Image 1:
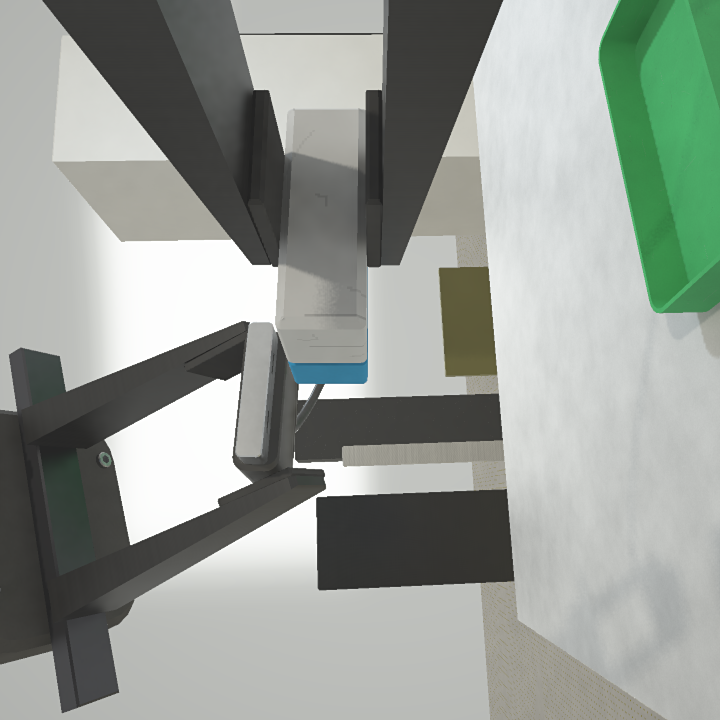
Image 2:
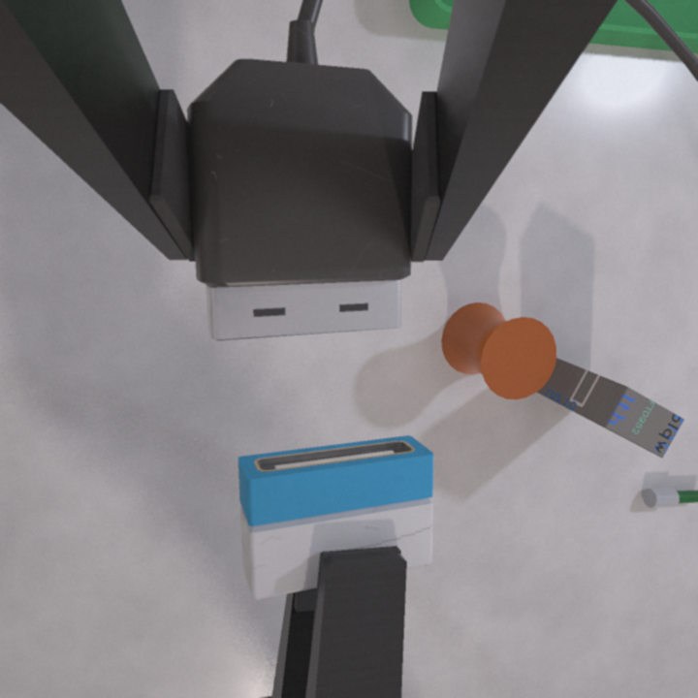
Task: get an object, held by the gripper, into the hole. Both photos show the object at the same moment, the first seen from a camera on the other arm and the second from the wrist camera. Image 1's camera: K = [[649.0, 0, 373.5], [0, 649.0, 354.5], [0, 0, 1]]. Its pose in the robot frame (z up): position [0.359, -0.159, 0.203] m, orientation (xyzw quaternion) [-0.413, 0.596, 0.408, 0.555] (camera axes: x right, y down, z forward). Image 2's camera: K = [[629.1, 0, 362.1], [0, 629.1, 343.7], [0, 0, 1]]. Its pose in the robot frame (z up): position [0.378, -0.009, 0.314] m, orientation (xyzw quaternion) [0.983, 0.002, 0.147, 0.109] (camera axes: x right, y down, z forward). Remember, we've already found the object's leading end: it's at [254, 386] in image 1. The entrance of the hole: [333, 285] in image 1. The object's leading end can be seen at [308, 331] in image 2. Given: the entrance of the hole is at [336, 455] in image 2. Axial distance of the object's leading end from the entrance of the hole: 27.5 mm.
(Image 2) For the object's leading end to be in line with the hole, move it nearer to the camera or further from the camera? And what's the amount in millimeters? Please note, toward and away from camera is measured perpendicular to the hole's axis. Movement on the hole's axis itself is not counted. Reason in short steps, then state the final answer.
Image 2: leading end at [308, 331], hole at [336, 455]
Image 1: leading end at [254, 386], hole at [333, 285]
Let g be the gap along the axis, d the offset away from image 2's camera, and s the offset to the right in image 2
s ≈ -4.4 mm
In image 2 it looks 18.7 mm out along the axis: 0.94 g + 0.35 d + 0.01 s = 18.7
In image 1 it looks -18.9 mm across the axis (right is positive): 0.99 d - 0.14 s = -18.9
Solving: g = 27.3 mm, d = -19.7 mm
Final answer: Further, 19.7 mm

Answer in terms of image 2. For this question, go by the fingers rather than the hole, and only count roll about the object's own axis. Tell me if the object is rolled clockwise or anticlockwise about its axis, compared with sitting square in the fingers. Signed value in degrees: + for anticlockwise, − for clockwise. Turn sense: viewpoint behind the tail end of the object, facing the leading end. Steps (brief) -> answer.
Across its leading end, its midline runs from [209, 338] to [396, 325]
Square in the fingers, that would run from [211, 332] to [404, 330]
So it's rolled about 20° anticlockwise
Final answer: 20

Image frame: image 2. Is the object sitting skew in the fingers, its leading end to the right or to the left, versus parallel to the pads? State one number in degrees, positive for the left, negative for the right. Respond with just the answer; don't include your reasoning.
-1

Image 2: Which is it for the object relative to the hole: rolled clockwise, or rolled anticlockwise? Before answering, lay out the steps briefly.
Across its leading end, its midline runs from [209, 338] to [396, 325]
Matched to the hole, that would run from [209, 338] to [397, 326]
So it's rolled about 2° anticlockwise
Final answer: Anticlockwise
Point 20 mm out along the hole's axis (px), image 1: [339, 330]
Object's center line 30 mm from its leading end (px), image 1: [275, 423]
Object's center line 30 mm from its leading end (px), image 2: [303, 126]
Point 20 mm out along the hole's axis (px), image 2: [334, 353]
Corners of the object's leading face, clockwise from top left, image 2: [207, 335], [389, 323], [403, 328], [212, 341]
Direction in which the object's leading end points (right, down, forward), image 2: [0.01, 0.98, 0.19]
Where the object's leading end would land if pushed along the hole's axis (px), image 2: [312, 500]
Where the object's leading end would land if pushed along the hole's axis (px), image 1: [226, 335]

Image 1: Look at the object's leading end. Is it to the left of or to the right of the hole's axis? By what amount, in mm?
Left, 19.9 mm
